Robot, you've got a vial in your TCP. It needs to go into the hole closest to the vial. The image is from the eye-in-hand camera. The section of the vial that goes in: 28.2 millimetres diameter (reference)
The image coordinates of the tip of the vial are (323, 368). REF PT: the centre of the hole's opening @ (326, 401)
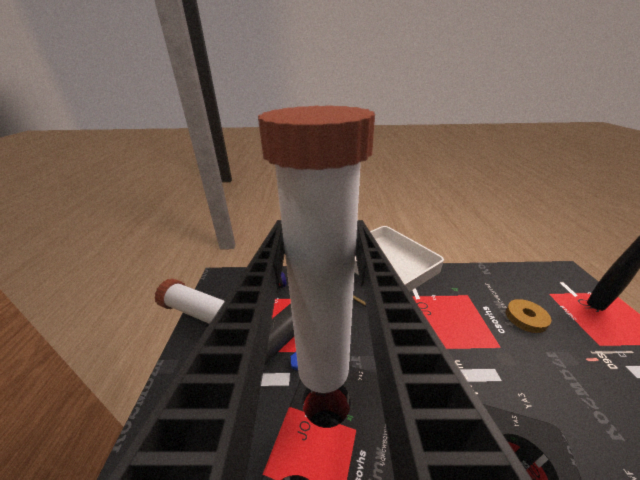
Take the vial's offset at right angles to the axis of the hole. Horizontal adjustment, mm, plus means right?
1.6 mm
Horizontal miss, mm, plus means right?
-1.6 mm
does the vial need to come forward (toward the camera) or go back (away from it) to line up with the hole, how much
forward, 4.5 mm
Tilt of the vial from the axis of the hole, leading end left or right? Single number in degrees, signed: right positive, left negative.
0.7
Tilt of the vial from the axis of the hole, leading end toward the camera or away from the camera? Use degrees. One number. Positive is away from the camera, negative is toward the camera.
-0.9
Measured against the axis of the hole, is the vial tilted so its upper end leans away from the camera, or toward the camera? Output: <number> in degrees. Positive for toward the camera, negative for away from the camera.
-0.9
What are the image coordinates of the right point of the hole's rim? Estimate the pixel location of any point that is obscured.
(350, 401)
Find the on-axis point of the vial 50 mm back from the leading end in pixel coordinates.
(321, 305)
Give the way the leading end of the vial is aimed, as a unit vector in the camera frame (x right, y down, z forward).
[0.02, 0.84, 0.54]
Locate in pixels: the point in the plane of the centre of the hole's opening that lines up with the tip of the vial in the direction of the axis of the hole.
(323, 393)
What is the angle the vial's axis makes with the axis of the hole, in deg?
1.1 degrees
